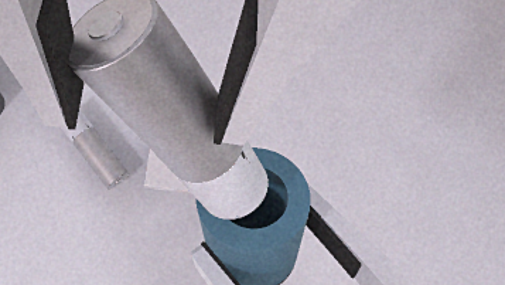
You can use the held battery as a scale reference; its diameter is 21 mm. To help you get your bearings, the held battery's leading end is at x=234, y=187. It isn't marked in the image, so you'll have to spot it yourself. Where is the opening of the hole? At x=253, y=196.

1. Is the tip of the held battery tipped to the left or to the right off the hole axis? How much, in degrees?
17 degrees right
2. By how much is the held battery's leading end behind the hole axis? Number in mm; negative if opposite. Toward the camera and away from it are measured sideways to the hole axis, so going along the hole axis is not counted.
0.4
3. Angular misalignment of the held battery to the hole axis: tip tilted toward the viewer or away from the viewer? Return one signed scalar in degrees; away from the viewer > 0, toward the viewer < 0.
-3
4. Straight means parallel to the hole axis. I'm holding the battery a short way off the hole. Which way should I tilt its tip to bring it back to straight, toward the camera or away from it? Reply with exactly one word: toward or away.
away
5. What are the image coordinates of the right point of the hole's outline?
x=288, y=196
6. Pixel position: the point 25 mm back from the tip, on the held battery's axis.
x=201, y=143
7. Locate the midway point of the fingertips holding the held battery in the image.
x=147, y=112
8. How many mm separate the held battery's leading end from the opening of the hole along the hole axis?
5.5 mm
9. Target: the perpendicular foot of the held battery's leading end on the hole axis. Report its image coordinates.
x=253, y=188
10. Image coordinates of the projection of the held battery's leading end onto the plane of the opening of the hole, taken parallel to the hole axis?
x=234, y=195
